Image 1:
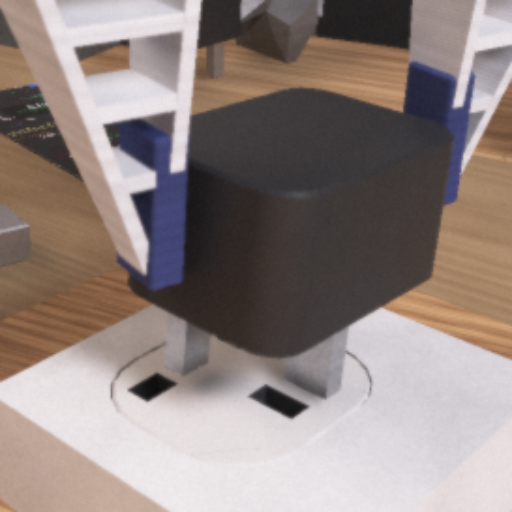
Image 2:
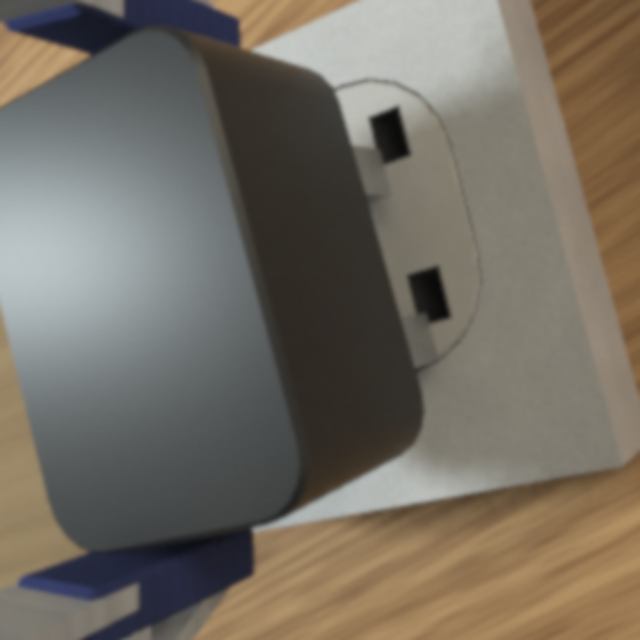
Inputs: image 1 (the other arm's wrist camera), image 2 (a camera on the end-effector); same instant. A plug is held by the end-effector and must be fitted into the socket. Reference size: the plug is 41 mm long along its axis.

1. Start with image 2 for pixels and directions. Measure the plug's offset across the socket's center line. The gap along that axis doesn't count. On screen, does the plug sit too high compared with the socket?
No

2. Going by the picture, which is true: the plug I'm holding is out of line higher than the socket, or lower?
lower

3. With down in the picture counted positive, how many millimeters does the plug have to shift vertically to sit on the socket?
-6 mm

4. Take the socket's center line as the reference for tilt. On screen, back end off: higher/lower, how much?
Lower, 4°
